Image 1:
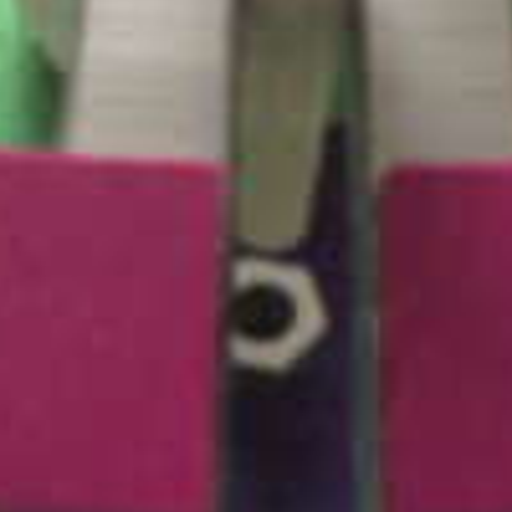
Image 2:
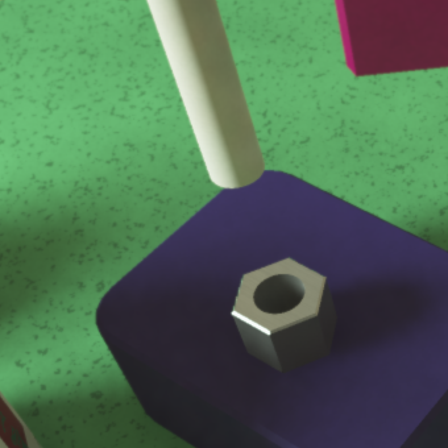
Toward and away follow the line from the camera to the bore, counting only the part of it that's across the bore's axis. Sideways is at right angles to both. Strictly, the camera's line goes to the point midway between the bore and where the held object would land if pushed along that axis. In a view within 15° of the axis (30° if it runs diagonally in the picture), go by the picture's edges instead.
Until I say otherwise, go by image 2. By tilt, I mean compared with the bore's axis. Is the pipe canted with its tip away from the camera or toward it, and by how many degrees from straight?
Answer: Tip toward the camera, 1.6°
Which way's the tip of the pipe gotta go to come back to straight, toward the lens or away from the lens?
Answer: Away
